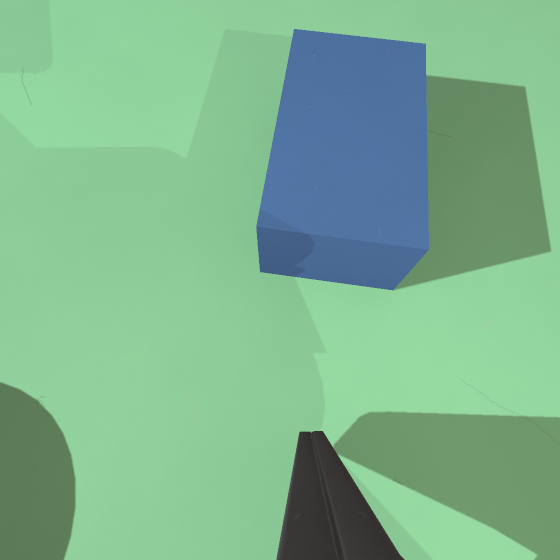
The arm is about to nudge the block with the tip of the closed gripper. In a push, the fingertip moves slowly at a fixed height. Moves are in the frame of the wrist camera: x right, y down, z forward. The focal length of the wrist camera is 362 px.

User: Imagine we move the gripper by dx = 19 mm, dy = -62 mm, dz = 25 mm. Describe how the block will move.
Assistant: It slides, and turns counterclockwise by about 10° (seen from above).

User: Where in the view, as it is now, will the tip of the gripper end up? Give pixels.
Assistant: [360, 226]

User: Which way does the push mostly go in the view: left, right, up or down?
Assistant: up

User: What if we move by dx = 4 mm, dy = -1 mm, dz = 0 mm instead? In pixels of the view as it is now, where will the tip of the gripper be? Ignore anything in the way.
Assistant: [324, 442]

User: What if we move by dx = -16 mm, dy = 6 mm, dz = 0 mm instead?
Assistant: [252, 466]

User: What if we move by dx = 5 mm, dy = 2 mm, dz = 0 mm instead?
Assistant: [329, 450]
